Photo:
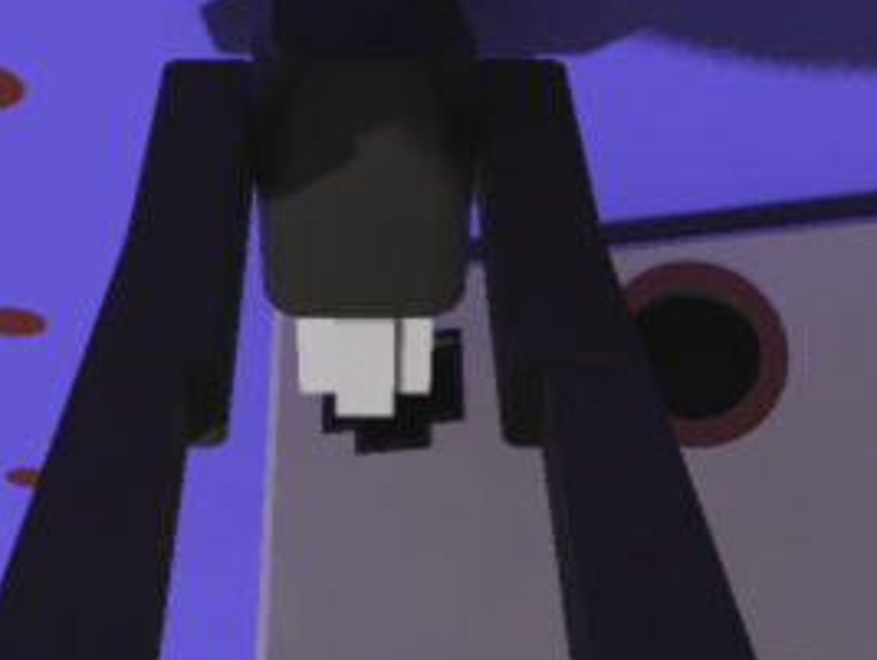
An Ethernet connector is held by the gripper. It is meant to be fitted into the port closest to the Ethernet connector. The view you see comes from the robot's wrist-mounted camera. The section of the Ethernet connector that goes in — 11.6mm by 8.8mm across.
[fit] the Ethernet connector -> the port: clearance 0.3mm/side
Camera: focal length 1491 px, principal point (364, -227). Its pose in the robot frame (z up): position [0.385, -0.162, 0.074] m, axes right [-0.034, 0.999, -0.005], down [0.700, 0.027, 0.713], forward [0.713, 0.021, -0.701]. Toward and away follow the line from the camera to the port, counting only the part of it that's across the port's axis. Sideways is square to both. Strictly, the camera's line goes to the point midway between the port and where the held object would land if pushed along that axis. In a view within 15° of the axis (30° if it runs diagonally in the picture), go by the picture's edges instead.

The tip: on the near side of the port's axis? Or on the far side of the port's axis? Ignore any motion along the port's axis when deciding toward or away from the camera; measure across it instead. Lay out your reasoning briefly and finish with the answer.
Tip at (364, 359), port at (392, 380)
Gap along the axis ≈ 10.5 mm
Pushed straight in, it lands at (391, 404)
Its miss has a component of 19.0 px to the near side
Scale that way ≈ 9.85 px/mm
Offset = 19.0 / 9.85 = 1.9 mm
Answer: Near side
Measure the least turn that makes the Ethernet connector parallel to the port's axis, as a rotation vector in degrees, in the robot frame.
[-2, 8, 14]
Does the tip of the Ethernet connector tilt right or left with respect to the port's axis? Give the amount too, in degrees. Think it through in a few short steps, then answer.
Tip at (364, 359)
30 mm back along its center line: (364, 151)
If it were straight, that would be at (269, 202)
The difference has a component of 108.3 px right
At about 12.87 px/mm, that's 108.3 / 12.87 = 8.4 mm
Its tail end leans asin(8.4 / 30) = 16° that way, so its tip points left
Answer: 16° left
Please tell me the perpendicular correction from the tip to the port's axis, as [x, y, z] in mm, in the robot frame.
[0.0, 0.1, -2.3]
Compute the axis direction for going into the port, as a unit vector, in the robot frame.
[0.96, 0.28, 0.00]
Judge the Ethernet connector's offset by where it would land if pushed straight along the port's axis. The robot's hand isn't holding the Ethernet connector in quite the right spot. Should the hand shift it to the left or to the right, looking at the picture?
It should shift it to the right.
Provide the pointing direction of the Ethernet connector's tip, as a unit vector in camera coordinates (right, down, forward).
[0.00, 0.79, 0.61]
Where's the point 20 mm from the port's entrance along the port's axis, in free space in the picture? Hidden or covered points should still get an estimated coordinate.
(339, 290)
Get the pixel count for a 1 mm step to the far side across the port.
9.8
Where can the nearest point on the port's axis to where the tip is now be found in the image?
(366, 335)
